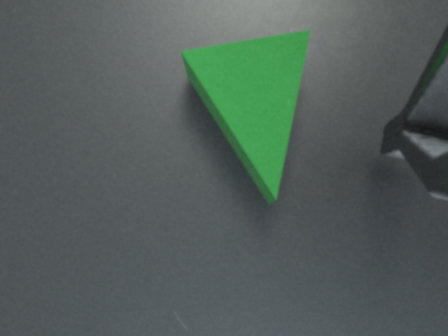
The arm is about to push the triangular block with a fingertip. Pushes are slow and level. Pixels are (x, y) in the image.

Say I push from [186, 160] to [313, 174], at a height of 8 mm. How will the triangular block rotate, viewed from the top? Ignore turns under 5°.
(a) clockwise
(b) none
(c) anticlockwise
c
